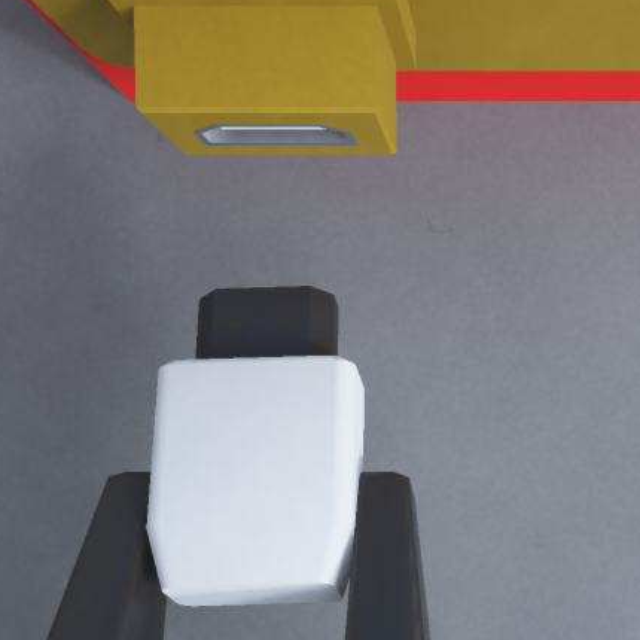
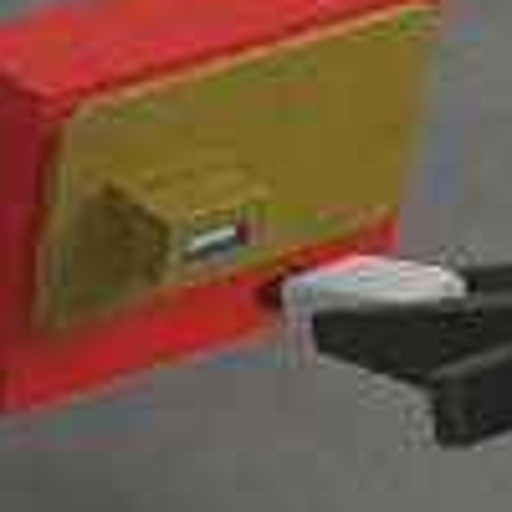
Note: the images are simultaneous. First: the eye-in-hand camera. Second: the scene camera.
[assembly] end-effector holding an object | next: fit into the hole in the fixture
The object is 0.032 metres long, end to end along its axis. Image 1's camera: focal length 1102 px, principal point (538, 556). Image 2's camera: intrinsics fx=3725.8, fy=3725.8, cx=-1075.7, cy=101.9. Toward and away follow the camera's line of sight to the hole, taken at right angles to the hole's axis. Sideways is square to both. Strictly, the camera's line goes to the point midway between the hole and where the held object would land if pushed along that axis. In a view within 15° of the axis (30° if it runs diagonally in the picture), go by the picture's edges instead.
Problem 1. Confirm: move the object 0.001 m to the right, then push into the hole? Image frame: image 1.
No. Swing the object's rear end 3 deg to the right and 20 deg away from the viewer, pivoting on its tip. Then make that move, and guide it straight in.
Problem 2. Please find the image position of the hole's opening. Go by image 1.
(274, 134)
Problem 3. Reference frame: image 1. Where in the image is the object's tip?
(267, 297)
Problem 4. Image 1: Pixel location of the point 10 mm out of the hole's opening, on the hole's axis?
(275, 232)
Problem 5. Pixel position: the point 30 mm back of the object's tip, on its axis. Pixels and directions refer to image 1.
(255, 573)
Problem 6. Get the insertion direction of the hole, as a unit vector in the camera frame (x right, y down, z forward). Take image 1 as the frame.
[0.00, -1.00, -0.06]
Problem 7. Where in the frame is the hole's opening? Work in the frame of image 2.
(215, 241)
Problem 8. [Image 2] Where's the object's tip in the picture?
(282, 284)
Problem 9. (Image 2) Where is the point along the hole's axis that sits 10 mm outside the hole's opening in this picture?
(257, 266)
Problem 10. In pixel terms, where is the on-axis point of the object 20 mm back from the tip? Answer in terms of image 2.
(374, 299)
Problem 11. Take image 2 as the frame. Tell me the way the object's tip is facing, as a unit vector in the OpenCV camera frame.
[-0.44, -0.08, 0.89]
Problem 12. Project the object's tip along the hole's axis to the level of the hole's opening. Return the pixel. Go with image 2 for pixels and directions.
(212, 241)
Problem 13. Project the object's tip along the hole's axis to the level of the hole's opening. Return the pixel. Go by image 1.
(265, 134)
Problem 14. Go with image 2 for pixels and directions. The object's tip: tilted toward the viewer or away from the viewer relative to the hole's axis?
away
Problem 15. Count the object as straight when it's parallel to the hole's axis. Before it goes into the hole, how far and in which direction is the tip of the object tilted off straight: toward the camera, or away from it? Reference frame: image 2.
11° away from the camera
